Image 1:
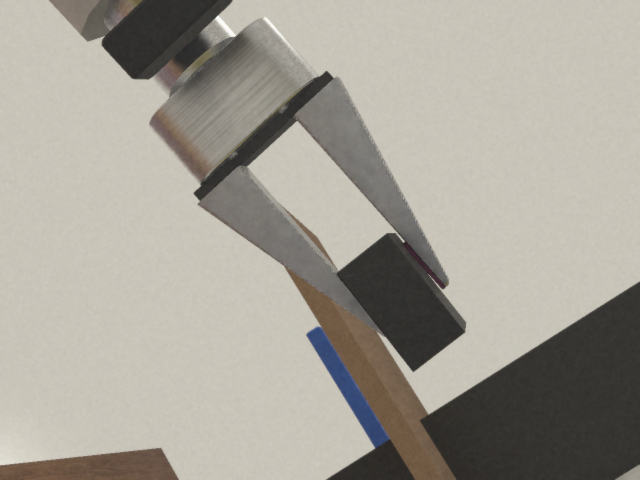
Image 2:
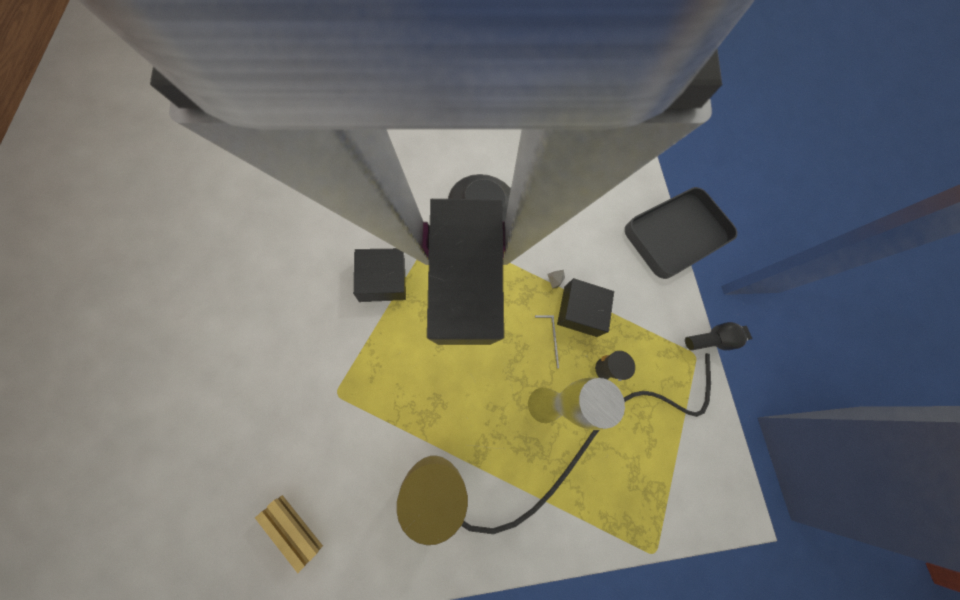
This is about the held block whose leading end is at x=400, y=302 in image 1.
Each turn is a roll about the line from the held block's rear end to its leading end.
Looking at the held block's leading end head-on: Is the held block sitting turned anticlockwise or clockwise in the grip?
clockwise
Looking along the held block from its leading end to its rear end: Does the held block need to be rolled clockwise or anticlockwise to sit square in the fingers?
anticlockwise
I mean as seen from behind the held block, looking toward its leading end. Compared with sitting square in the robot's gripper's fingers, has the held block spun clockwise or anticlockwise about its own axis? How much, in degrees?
anticlockwise, 3.4°
